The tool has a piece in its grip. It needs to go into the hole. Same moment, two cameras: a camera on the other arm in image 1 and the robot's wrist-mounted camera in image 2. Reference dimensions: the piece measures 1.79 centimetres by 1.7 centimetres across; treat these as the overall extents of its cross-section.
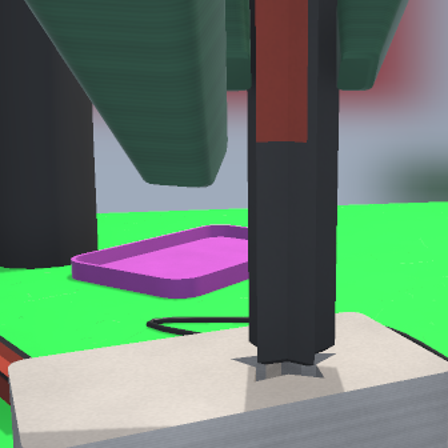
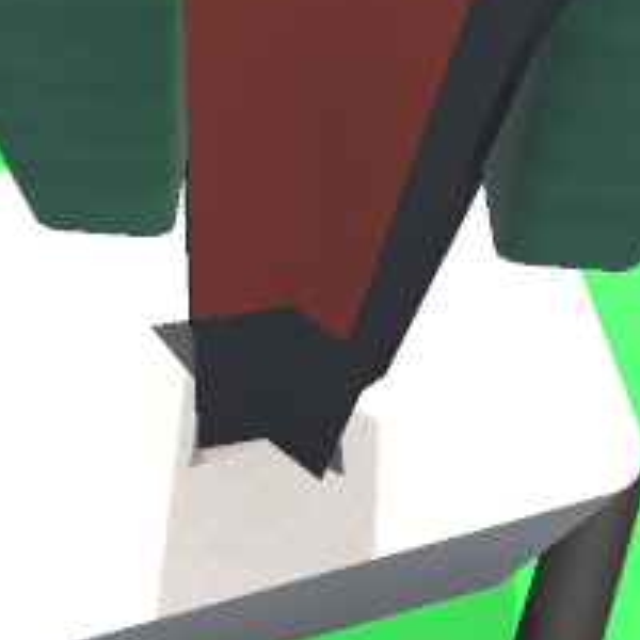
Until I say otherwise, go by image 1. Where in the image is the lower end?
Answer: (290, 353)

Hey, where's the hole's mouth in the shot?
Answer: (285, 362)

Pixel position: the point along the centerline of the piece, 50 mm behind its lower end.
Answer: (291, 106)

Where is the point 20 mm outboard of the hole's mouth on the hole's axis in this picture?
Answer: (284, 268)

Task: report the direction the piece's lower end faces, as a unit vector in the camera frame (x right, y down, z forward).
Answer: [-0.02, 0.98, 0.20]

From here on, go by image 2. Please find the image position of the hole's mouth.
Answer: (269, 369)

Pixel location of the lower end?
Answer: (278, 385)

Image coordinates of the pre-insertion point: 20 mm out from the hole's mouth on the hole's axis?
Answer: (278, 300)

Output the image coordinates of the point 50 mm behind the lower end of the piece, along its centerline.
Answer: (319, 191)

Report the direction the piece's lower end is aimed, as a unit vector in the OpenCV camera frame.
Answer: [0.00, 0.30, 0.95]

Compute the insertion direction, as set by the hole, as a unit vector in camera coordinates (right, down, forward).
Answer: [0.01, 0.34, 0.94]

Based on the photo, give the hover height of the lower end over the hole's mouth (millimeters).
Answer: 2.6 mm

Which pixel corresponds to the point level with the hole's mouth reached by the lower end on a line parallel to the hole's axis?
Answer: (277, 392)

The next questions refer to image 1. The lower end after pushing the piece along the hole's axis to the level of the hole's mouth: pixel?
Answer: (290, 366)

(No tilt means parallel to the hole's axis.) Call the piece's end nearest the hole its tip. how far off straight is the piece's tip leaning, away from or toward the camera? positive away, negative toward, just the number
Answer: +2°

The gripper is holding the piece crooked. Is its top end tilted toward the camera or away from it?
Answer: toward

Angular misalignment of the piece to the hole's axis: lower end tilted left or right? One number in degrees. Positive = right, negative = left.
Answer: -1

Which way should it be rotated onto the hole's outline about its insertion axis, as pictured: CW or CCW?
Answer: CCW

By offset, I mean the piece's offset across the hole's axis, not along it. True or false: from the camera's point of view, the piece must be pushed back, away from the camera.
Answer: True

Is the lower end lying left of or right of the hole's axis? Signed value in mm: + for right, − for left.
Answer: 1.0

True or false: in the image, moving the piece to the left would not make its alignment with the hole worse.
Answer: True
